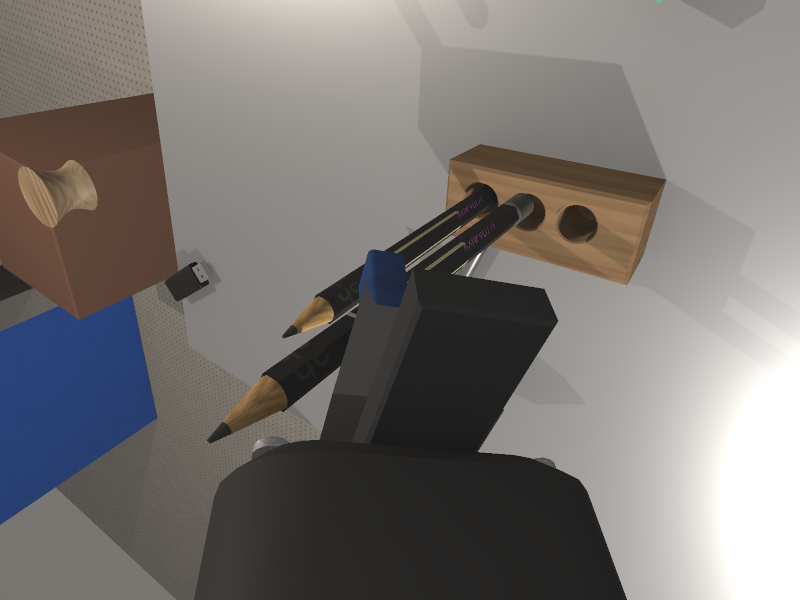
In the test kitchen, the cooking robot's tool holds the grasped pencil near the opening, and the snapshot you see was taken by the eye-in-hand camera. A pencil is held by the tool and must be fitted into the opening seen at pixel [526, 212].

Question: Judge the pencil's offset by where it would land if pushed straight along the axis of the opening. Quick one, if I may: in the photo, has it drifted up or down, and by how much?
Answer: Up, 6.8 mm

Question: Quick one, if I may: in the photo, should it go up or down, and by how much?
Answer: Down, 6.8 mm

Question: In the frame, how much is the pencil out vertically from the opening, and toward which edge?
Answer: 6.8 mm, toward the top edge

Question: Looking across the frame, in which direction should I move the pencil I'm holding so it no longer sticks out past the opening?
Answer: To the left.
